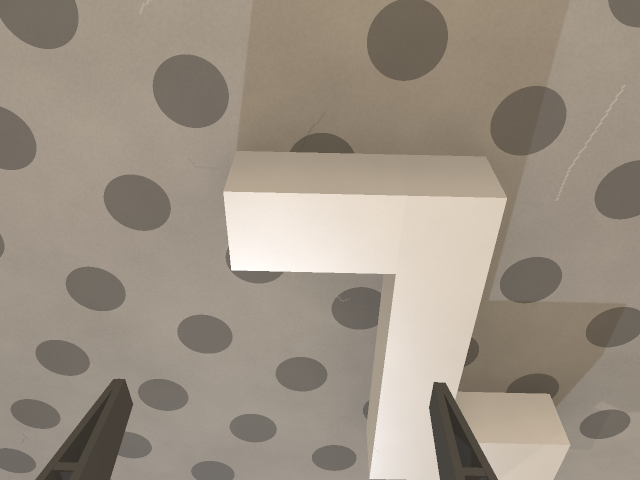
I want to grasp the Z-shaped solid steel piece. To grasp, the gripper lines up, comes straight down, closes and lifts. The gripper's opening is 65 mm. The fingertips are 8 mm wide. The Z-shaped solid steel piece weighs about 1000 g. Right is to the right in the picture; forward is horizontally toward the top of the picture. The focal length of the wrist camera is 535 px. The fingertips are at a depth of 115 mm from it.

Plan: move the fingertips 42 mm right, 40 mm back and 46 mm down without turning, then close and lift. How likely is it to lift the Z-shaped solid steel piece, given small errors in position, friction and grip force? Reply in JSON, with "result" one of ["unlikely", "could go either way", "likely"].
{"result": "likely"}

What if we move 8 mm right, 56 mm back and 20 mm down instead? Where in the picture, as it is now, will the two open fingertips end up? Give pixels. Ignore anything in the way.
(212, 456) and (424, 458)

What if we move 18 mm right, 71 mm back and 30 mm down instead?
(252, 456) and (445, 458)
